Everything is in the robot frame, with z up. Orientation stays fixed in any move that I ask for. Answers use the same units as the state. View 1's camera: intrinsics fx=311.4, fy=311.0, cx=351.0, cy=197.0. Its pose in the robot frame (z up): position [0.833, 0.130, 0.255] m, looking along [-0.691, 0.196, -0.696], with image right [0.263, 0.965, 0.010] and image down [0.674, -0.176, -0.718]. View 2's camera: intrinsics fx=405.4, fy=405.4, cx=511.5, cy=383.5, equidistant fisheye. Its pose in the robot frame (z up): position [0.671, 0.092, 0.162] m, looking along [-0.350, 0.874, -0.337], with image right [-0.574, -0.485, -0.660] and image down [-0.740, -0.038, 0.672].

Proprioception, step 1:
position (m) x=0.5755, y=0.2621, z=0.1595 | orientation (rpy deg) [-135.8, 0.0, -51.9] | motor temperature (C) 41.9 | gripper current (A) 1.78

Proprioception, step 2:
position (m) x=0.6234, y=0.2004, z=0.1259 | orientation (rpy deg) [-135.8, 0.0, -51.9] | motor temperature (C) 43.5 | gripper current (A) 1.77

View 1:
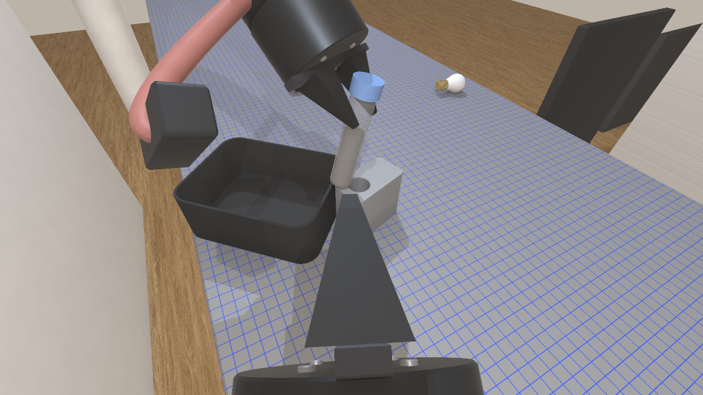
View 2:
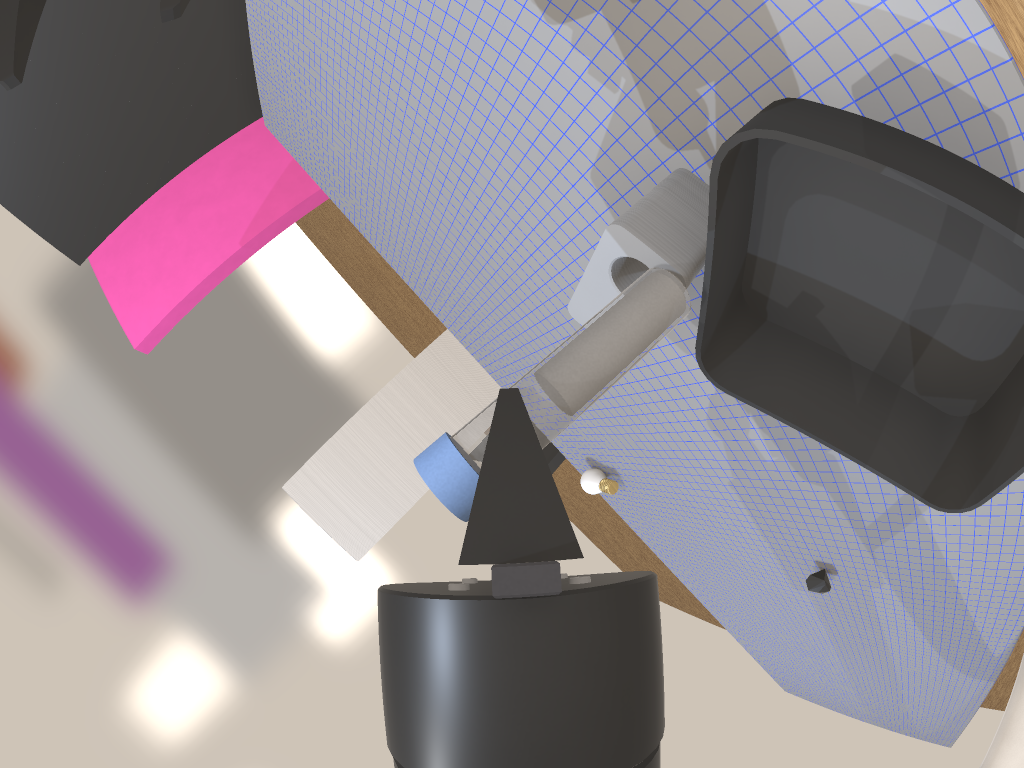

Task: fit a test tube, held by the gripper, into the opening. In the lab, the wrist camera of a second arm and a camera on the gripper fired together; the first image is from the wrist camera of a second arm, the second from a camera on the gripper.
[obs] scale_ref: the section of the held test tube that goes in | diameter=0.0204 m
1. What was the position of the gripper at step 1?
x=0.5755, y=0.2621, z=0.1595

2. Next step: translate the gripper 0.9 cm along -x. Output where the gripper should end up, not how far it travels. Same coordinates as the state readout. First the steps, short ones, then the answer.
Now at x=0.6234, y=0.2004, z=0.1259
Move by x=-0.0090, y=0.0000, z=0.0000
x: 0.6234 - 0.0090 = 0.6144
y: 0.2004 + 0.0000 = 0.2004
z: 0.1259 + 0.0000 = 0.1259
Answer: x=0.6144, y=0.2004, z=0.1259
